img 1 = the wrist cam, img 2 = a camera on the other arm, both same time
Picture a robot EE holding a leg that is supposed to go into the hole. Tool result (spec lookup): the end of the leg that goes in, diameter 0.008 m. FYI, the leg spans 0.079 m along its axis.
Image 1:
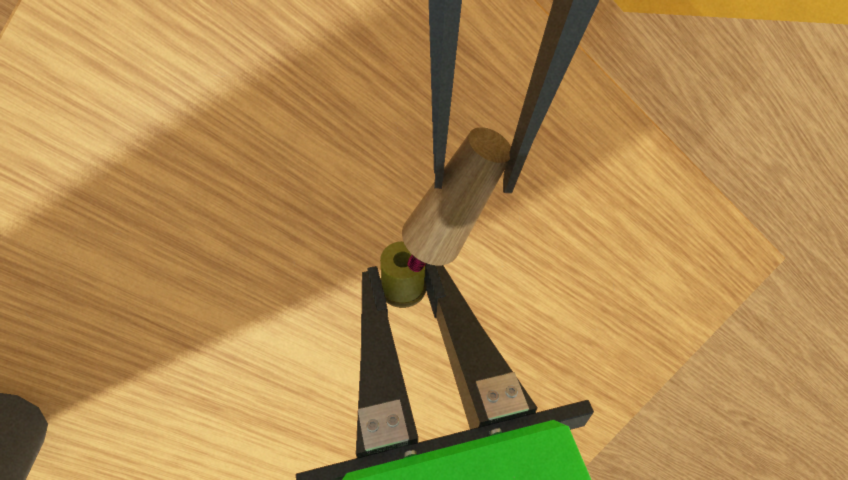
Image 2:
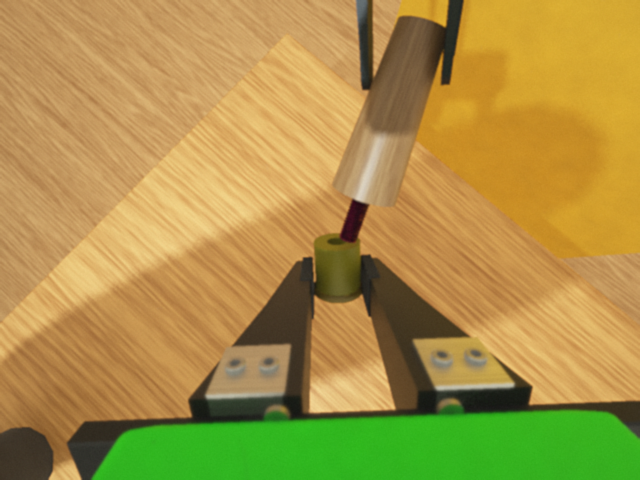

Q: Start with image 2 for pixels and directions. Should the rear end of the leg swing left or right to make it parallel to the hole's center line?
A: left
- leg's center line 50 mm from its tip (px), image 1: (458, 196)
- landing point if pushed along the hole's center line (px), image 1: (414, 269)
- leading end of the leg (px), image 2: (347, 238)
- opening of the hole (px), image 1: (402, 259)

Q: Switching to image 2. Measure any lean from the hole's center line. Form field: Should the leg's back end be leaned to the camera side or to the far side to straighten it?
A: The back end should be leaned 2° to the far side.

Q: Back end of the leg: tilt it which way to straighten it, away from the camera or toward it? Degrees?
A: Away from the camera, 2°
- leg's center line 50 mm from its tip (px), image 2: (390, 118)

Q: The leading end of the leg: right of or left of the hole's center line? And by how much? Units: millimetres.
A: right, 4.7 mm
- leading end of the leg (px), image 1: (415, 265)
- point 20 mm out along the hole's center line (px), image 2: (336, 198)
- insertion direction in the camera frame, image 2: [0.04, 0.93, 0.37]
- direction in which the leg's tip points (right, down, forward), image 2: [-0.27, 0.87, 0.41]
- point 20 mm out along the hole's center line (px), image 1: (402, 234)
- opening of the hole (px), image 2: (336, 241)
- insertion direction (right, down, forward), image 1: [-0.03, 0.59, 0.81]

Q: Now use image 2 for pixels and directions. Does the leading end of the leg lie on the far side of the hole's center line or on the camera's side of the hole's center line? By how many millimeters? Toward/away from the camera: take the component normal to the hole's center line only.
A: camera's side, 6.4 mm

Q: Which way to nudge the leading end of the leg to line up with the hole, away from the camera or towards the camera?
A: away
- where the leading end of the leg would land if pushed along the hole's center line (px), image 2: (347, 246)

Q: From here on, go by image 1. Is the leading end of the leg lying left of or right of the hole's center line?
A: right

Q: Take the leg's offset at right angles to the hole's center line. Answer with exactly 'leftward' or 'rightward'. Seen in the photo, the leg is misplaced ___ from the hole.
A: rightward
